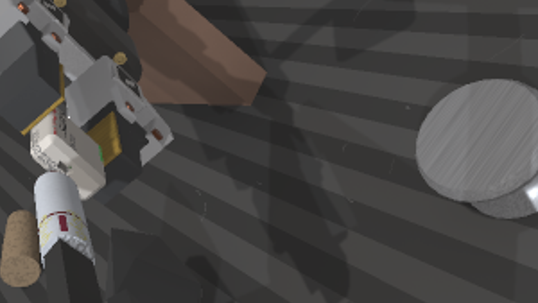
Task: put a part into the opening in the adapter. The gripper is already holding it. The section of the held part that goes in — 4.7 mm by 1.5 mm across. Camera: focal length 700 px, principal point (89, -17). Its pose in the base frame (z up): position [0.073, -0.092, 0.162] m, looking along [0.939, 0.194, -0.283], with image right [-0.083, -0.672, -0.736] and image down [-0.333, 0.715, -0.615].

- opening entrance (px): (63, 168)
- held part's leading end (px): (53, 175)
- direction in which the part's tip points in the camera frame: [-0.13, -0.16, 0.98]
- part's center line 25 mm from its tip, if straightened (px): (54, 234)
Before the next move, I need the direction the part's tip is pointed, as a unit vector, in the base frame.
[0.98, 0.16, -0.08]
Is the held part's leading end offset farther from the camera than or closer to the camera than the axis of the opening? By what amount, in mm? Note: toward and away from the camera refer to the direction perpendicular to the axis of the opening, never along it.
2.5 mm closer
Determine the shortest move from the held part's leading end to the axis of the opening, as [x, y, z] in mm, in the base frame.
[-0.1, -0.1, -3.8]
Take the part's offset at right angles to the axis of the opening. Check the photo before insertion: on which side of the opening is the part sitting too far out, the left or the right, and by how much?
The left, 2.9 mm
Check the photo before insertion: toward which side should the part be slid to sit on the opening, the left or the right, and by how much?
The right, 2.9 mm
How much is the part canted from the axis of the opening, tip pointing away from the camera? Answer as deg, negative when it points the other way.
9
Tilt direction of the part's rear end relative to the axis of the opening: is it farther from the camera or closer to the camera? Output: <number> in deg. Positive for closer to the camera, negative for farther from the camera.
9
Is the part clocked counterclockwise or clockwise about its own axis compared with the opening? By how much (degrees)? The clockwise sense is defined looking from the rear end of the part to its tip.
Unclear from this view: somewhere between 19 deg clockwise and 11 deg counterclockwise. I'd look again from closer, or from another side.
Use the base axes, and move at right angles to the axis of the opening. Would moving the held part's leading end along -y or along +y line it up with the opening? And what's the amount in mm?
0.1 mm -y
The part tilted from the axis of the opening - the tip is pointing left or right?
left
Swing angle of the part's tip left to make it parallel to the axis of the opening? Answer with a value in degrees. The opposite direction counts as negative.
-4
